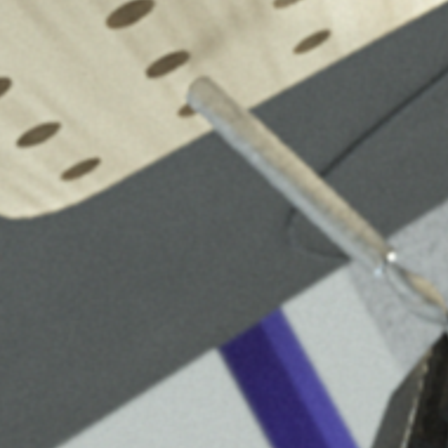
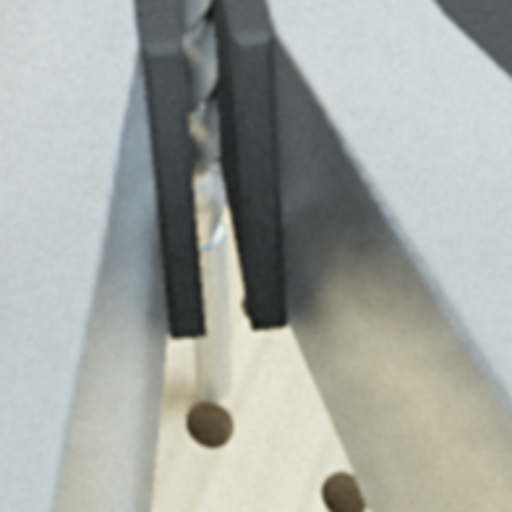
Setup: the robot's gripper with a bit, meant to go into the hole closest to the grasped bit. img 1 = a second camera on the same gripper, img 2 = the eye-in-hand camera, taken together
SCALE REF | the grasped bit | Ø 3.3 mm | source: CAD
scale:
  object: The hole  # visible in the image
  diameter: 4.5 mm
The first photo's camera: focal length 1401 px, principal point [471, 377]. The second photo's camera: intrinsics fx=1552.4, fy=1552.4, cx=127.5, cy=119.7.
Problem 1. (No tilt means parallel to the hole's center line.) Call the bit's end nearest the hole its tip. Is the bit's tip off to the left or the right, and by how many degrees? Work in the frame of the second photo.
The right, 16°
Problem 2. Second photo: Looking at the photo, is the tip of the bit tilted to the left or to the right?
To the right.
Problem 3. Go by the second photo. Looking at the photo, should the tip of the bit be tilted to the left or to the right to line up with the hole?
To the left.
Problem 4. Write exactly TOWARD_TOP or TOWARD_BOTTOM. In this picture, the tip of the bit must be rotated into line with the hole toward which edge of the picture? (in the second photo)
TOWARD_TOP
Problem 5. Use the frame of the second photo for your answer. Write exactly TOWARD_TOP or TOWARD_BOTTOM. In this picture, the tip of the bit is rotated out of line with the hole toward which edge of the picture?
TOWARD_BOTTOM
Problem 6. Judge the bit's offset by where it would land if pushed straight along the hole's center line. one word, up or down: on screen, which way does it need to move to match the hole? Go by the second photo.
down
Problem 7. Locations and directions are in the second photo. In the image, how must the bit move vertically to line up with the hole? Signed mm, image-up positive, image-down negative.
-3 mm
